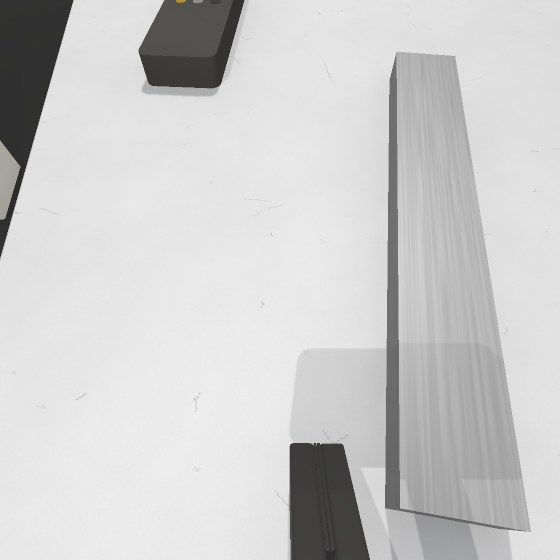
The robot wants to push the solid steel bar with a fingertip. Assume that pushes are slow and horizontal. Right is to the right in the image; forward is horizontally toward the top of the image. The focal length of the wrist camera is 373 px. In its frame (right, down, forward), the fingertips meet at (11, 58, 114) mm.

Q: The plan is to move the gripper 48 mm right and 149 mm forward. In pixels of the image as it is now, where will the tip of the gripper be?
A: (394, 144)

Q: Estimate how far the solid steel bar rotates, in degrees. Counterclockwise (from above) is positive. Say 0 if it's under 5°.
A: 0
